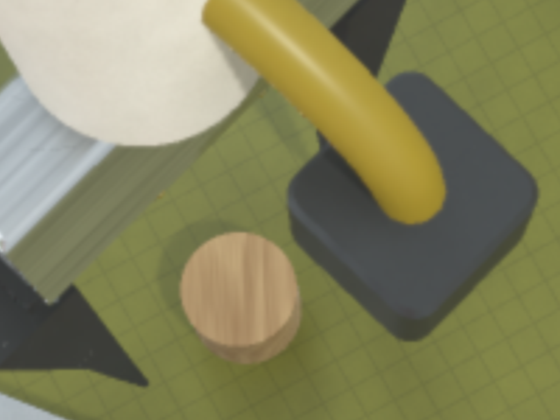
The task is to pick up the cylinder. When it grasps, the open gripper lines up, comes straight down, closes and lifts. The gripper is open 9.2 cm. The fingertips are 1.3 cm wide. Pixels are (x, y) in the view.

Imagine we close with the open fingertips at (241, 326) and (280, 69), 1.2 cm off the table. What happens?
A finger hits the cylinder on the way in.
